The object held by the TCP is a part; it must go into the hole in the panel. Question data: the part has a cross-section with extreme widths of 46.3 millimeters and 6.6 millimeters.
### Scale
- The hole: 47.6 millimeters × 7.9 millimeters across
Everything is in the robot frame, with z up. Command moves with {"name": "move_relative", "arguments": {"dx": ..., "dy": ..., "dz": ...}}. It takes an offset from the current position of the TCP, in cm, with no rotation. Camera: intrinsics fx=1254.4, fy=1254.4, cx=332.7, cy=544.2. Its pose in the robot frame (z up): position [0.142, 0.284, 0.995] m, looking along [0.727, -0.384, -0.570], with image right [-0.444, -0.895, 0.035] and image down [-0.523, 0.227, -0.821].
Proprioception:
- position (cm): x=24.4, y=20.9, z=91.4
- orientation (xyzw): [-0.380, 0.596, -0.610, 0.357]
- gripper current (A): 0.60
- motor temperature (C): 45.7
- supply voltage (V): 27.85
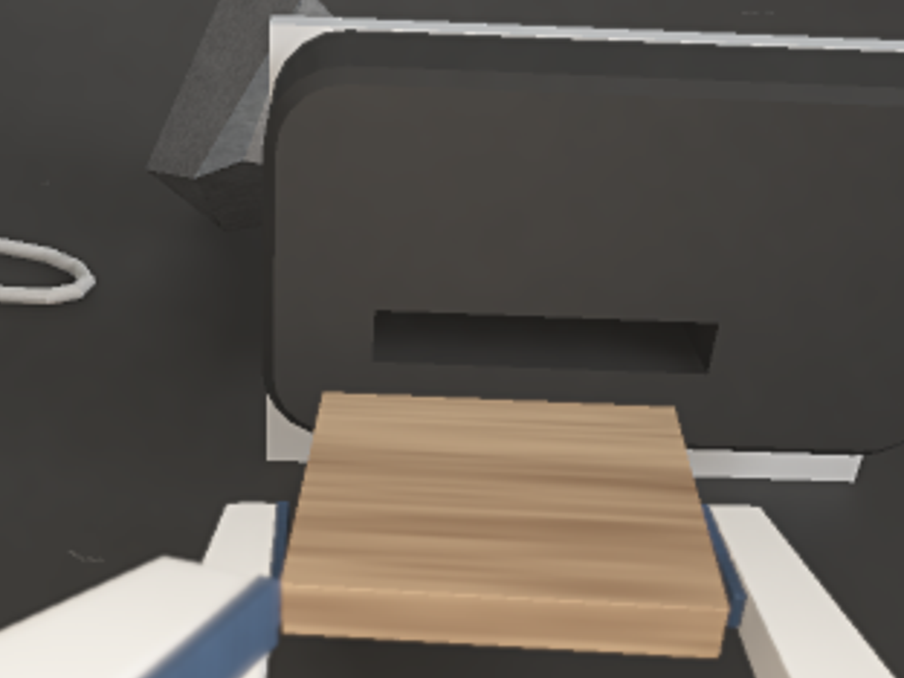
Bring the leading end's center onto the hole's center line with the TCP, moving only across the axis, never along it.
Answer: {"name": "move_relative", "arguments": {"dx": -0.3, "dy": -0.7, "dz": 0.6}}
